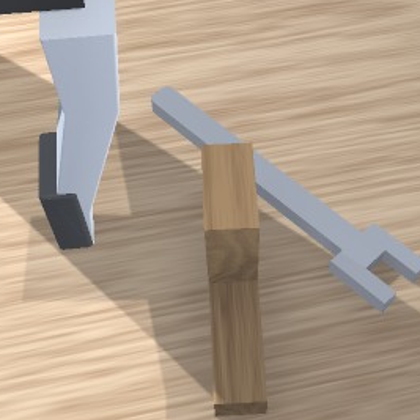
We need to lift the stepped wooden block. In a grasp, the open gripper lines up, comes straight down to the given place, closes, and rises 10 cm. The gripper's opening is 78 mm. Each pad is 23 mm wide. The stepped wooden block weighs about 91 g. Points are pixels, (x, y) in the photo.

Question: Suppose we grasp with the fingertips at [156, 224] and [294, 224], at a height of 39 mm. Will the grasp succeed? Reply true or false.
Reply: true
